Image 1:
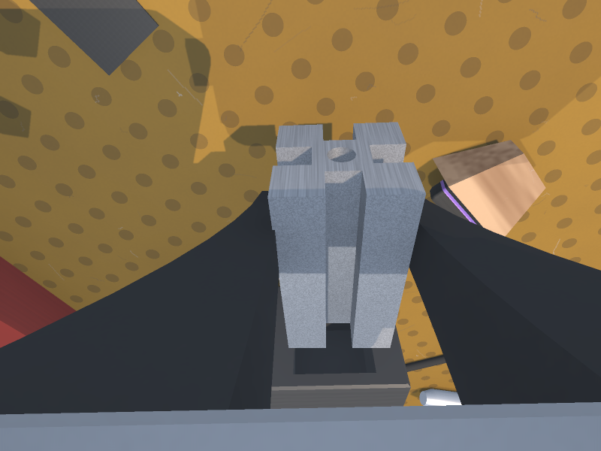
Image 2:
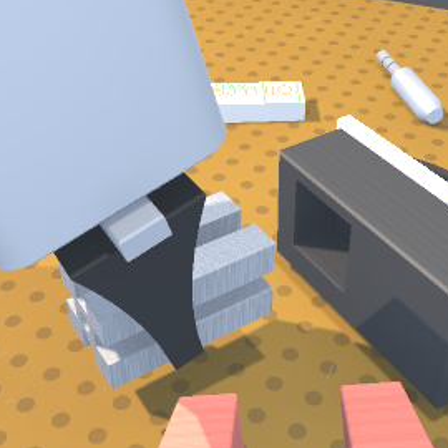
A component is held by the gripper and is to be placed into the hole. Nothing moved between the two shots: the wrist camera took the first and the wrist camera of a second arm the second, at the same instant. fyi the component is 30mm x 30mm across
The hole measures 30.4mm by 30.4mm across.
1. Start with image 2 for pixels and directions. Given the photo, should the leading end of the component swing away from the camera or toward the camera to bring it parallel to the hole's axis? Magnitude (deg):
toward, 1 degree

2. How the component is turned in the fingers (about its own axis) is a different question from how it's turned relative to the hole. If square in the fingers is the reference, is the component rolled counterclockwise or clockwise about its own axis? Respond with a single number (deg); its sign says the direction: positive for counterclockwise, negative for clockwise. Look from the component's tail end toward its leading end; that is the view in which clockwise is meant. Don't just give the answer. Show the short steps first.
Across its leading end, its midline runs from (222, 226) to (273, 279)
Square in the fingers, that would run from (222, 227) to (273, 278)
So it's rolled about 2° clockwise
Final answer: -2

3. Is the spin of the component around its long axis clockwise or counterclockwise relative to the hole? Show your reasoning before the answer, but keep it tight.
Across its leading end, its midline runs from (222, 226) to (273, 279)
Matched to the hole, that would run from (222, 227) to (273, 278)
So it's rolled about 2° clockwise
Final answer: clockwise

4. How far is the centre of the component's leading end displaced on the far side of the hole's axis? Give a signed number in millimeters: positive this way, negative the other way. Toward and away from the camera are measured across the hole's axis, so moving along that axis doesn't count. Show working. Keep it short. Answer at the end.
Image 2: leading end at (247, 251), hole at (320, 236)
Image 1: leading end at (336, 305), hole at (331, 336)
Let g be the gap along the axis, d the offset away from image 2's camera, and s the offset downward in image 2
s ≈ -4.8 mm
In image 2 it looks 23.5 mm out along the axis: 0.87 g + 0.49 d + 0.01 s = 23.5
In image 1 it looks 1.0 mm across the axis (right is positive): 0.59 d - 0.81 s = 1.0
Solving: g = 29.8 mm, d = -4.9 mm
Final answer: -4.9
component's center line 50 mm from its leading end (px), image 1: (340, 179)
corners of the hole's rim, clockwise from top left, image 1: (293, 305), (364, 304), (376, 372), (293, 374)
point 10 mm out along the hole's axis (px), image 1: (332, 321)
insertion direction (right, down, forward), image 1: [0.02, 0.76, 0.66]
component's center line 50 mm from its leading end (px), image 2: (105, 313)
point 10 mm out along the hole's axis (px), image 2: (296, 246)
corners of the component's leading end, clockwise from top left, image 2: (222, 191), (276, 243), (271, 312), (222, 258)
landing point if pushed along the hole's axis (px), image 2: (321, 220)
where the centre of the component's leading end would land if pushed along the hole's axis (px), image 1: (333, 352)

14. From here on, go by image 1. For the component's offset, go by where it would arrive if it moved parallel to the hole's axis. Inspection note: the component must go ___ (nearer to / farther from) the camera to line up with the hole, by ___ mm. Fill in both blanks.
Farther from, 6.8 mm

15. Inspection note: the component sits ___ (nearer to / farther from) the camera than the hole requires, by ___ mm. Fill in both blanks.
Nearer to, 6.8 mm
